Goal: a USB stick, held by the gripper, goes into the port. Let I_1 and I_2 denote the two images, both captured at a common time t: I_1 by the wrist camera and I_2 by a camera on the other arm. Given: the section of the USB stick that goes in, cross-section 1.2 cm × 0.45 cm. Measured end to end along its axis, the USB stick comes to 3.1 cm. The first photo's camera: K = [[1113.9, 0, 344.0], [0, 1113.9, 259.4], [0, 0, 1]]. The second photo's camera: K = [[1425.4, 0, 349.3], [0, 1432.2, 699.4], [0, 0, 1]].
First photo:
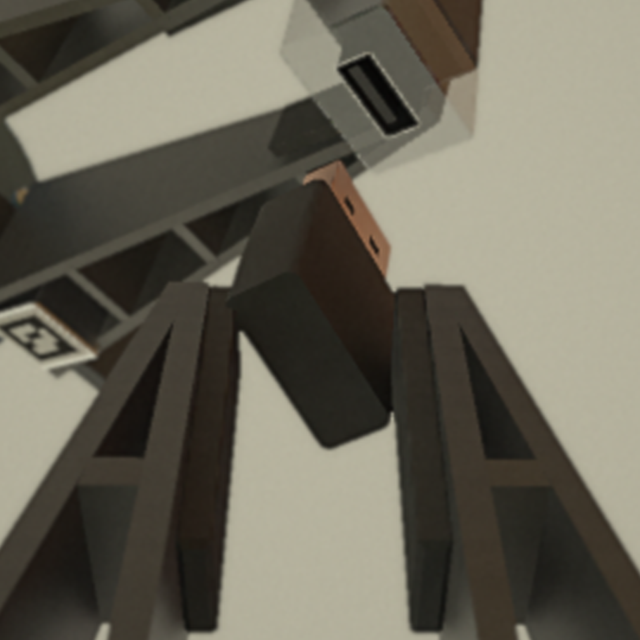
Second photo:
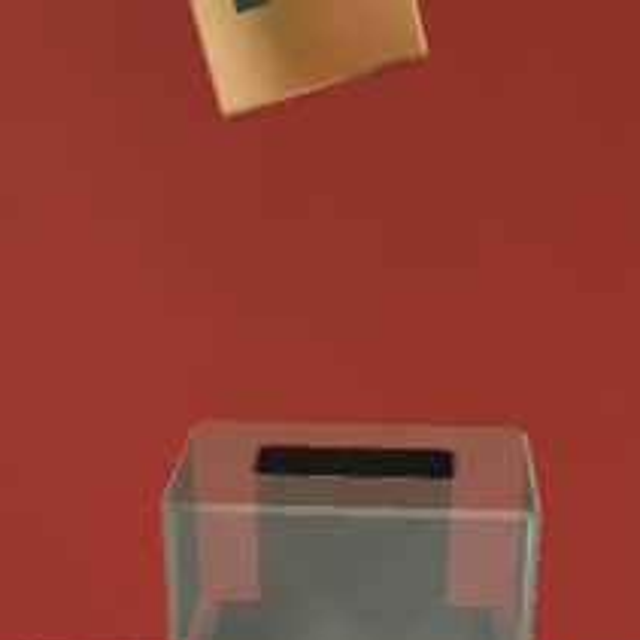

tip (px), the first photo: x=349, y=212
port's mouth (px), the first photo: x=378, y=96
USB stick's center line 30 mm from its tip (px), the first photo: x=311, y=356
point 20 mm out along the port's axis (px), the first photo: x=359, y=208
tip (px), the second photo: x=327, y=89
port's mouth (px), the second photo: x=354, y=462
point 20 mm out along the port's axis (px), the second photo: x=357, y=131
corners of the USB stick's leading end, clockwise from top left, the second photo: x=221, y=118, x=429, y=53, x=431, y=61, x=233, y=122
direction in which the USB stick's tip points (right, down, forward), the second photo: [0.27, 0.92, 0.30]
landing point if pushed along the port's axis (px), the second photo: x=328, y=462
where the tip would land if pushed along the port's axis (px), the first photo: x=371, y=86

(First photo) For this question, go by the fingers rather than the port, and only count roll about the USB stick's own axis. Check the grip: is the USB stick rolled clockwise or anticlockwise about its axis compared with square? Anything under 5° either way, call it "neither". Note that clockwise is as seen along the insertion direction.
anticlockwise

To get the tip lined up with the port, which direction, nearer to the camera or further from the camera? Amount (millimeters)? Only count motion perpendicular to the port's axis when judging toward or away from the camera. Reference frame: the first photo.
further, 1.3 mm

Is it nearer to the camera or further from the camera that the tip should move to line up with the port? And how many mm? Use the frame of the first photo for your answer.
further, 1.3 mm

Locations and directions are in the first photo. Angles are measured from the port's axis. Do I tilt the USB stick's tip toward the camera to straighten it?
Yes.
